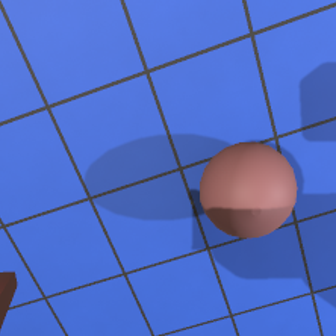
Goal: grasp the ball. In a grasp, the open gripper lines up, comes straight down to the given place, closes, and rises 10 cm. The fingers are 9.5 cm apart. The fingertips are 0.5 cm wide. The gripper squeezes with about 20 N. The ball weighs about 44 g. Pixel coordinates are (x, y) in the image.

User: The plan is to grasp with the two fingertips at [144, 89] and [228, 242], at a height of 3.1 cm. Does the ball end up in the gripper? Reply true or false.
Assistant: false
